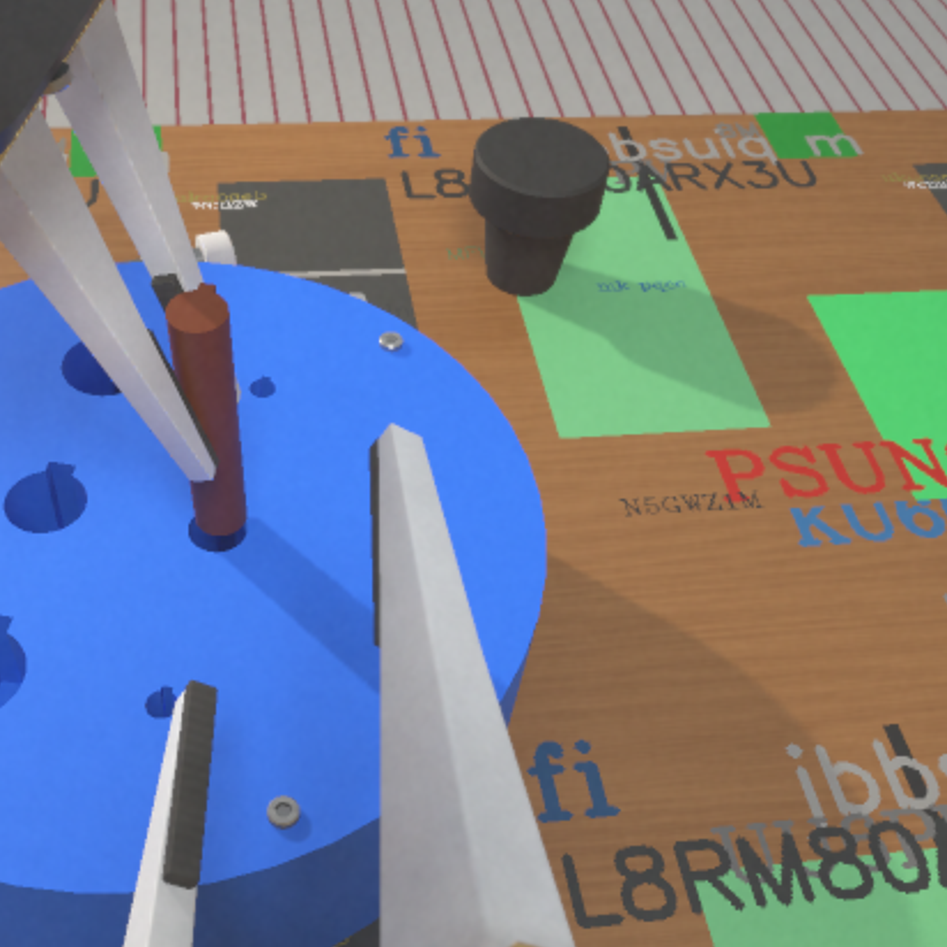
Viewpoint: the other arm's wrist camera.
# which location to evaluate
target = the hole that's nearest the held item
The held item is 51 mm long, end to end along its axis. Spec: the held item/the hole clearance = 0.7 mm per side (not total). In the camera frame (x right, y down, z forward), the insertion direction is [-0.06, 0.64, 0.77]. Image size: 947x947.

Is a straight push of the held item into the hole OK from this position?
No. Move the held item 0.8 mm to the left and 0.9 mm nearer to the camera. Then guide it straight in.

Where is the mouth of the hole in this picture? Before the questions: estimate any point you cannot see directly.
(217, 529)

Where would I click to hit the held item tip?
(221, 515)

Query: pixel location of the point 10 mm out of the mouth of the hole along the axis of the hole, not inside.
(215, 494)

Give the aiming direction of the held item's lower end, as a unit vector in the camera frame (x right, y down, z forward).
[-0.03, 0.61, 0.79]

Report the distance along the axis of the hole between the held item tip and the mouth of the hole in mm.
3.0 mm

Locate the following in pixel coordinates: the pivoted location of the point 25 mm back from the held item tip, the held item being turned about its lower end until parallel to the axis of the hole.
(214, 421)

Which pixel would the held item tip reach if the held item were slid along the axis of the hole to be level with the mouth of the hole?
(221, 525)

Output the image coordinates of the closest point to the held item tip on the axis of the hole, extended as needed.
(217, 519)
